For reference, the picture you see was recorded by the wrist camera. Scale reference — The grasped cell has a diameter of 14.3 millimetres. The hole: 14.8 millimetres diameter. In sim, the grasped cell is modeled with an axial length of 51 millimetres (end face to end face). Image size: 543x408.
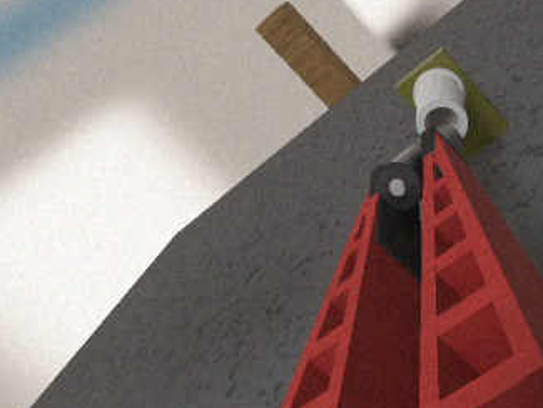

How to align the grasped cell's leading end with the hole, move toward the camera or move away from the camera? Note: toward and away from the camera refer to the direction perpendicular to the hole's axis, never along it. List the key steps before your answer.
Tip at [445, 142], hole at [442, 123]
Gap along the axis ≈ 12.2 mm
Pushed straight in, it lands at [444, 129]
Its miss has a component of 6.4 px away from the camera
Scale that way ≈ 2.26 px/mm
Offset = 6.4 / 2.26 = 2.8 mm
Answer: toward

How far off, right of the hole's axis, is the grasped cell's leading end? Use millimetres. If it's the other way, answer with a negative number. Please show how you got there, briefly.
Tip at [445, 142], hole at [442, 123]
Gap along the axis ≈ 12.2 mm
Pushed straight in, it lands at [444, 129]
Its miss has a component of 1.6 px right
Scale that way ≈ 2.43 px/mm
Offset = 1.6 / 2.43 = 0.7 mm
Answer: +0.7

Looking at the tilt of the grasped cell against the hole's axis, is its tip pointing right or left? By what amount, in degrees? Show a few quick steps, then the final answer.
Tip at [445, 142]
50 mm back along its center line: [398, 186]
If it were straight, that would be at [454, 220]
The difference has a component of 51.7 px left
At about 3.5 px/mm, that's 51.7 / 3.5 = 14.8 mm
Its rear end leans asin(14.8 / 50) = 17° that way, so its tip points right
Answer: right, 17 degrees

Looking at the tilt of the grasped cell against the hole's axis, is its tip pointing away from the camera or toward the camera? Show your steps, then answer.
Tip at [445, 142]
50 mm back along its center line: [398, 186]
If it were straight, that would be at [454, 220]
The difference has a component of 31.1 px toward the camera
At about 3.13 px/mm, that's 31.1 / 3.13 = 9.9 mm
Its rear end leans asin(9.9 / 50) = 11° that way, so its tip points away from the camera
Answer: away

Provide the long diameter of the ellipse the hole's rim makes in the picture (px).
36 px

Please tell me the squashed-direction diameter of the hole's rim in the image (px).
33 px

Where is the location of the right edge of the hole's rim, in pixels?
[459, 122]

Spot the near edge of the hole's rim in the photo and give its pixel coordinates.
[440, 106]
